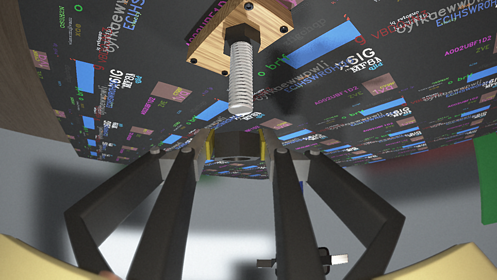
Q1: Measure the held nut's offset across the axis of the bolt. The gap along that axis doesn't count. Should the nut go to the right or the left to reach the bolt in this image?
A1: The right

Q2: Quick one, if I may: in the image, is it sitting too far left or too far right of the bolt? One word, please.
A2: left

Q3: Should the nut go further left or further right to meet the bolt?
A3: right

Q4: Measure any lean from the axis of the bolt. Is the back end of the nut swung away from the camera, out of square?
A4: Yes

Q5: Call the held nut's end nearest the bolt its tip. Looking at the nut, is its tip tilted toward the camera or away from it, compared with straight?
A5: toward
